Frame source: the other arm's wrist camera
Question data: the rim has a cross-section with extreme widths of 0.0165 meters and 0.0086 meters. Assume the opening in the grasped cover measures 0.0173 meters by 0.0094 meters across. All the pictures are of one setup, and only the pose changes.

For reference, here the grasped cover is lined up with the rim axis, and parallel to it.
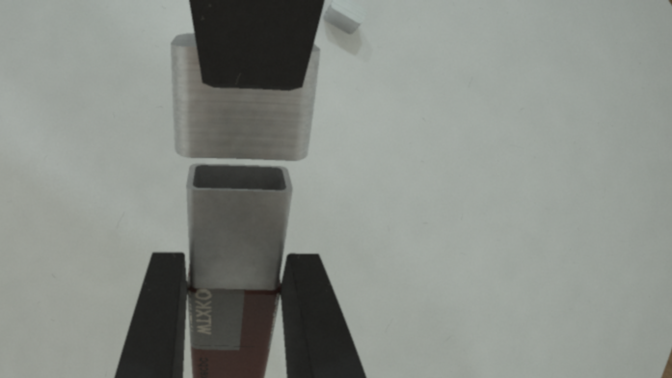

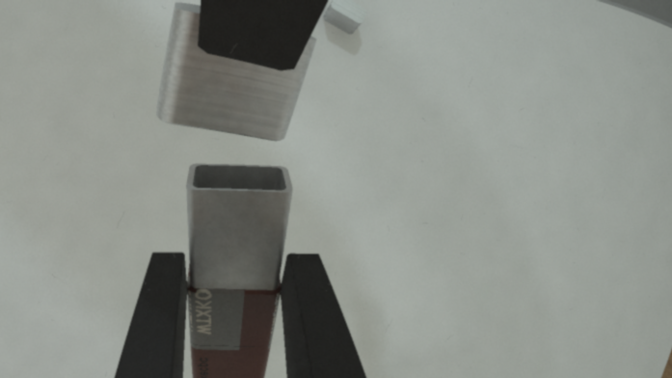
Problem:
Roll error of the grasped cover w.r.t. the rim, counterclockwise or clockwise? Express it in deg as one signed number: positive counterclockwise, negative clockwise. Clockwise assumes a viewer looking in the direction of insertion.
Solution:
7

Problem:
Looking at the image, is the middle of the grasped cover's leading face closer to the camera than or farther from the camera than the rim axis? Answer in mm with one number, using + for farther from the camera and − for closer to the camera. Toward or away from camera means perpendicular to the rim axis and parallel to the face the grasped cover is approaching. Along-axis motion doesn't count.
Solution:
2.1

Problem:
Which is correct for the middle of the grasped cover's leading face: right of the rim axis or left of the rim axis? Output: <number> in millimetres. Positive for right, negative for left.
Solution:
-3.3

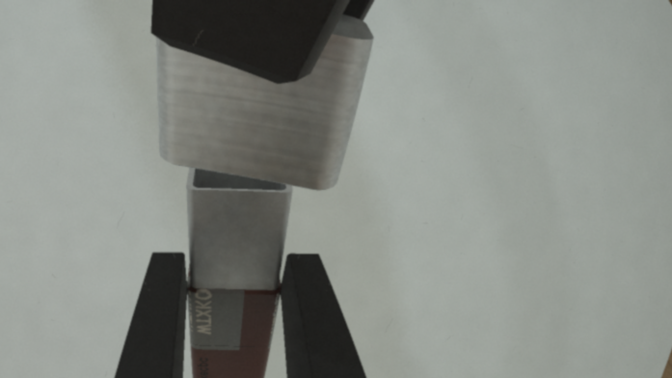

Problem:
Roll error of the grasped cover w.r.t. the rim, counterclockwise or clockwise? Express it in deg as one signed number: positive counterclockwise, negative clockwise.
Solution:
-11

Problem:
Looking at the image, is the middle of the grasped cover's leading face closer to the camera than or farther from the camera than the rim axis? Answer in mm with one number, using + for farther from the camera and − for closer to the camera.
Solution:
-15.0

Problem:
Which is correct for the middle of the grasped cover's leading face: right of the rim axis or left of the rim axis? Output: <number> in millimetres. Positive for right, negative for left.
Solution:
1.5

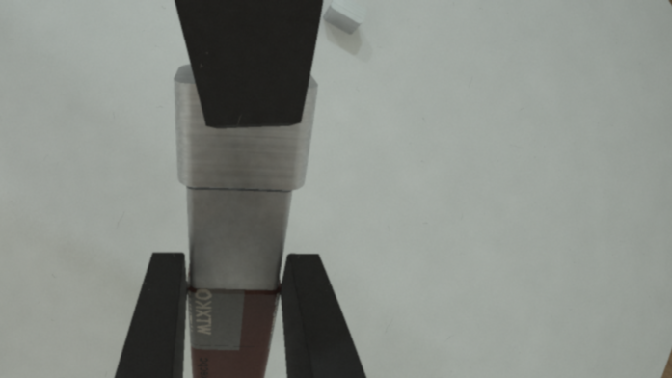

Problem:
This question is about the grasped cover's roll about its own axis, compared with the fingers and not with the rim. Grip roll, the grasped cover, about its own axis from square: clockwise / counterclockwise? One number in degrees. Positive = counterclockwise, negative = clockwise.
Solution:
-1

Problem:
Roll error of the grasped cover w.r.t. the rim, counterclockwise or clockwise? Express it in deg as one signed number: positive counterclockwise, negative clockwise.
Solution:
0

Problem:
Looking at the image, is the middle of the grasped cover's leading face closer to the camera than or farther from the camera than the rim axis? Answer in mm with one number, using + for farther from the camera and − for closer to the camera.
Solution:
0.2

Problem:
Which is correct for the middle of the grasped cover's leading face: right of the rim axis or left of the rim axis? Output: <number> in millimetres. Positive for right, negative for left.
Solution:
0.2

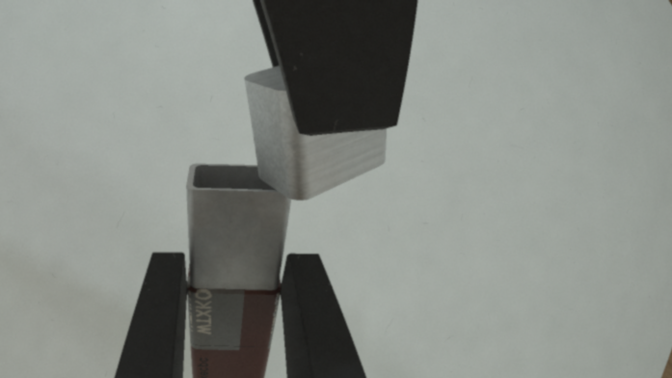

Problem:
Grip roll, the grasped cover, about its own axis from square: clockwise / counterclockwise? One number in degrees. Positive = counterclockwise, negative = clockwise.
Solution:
30

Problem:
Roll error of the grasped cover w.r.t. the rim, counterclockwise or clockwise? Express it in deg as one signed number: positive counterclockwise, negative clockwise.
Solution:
30

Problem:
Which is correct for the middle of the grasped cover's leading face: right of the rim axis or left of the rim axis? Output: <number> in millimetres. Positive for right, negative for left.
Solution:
13.1
